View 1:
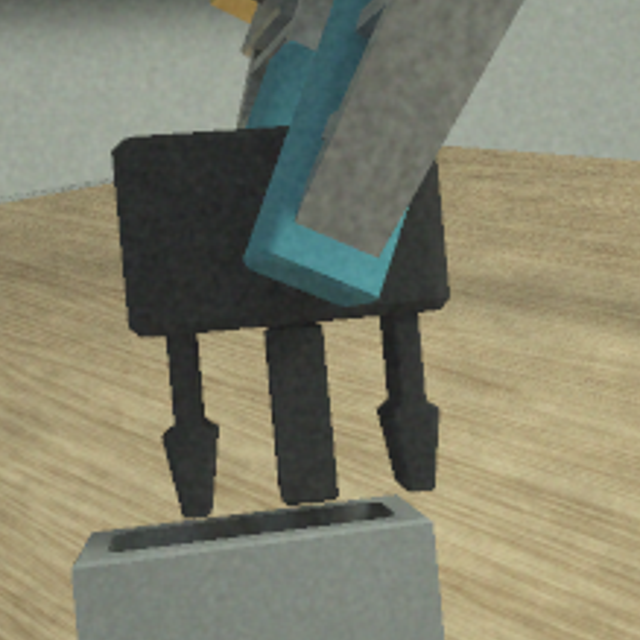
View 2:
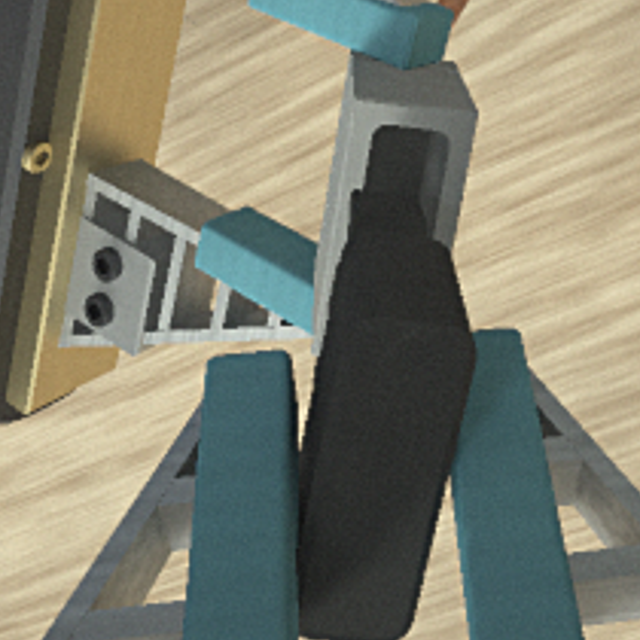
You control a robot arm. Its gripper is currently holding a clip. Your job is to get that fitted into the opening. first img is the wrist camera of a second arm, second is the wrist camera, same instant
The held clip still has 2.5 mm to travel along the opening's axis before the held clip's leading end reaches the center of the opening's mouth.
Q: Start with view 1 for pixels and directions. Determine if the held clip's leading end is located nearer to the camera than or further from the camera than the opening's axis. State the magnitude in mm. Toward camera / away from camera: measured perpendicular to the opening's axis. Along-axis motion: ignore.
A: nearer, 2 mm

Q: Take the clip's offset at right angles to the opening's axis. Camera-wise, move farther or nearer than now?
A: Farther

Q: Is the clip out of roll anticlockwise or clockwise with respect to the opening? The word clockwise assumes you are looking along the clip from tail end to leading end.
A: clockwise

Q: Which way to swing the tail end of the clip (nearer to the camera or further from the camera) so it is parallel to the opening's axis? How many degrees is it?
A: 0°

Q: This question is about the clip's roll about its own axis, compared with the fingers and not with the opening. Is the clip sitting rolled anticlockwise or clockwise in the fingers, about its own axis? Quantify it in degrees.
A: clockwise, 15°
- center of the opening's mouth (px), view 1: (252, 525)
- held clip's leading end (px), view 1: (308, 497)
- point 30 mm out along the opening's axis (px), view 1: (223, 220)
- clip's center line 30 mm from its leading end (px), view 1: (278, 186)
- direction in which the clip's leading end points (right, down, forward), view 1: [0.10, 1.00, 0.00]
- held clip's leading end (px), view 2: (366, 287)
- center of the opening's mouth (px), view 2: (394, 237)
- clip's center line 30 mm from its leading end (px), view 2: (377, 457)
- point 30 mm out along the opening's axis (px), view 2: (414, 386)
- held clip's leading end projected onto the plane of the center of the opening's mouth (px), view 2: (365, 277)
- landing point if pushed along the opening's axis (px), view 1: (310, 523)
